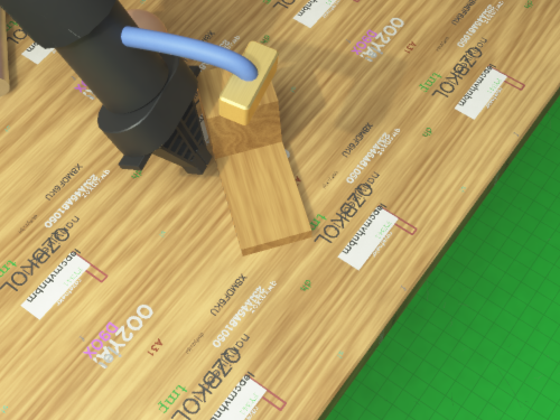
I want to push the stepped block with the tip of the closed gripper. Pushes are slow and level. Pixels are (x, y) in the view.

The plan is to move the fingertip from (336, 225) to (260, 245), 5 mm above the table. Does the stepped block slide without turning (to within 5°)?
No
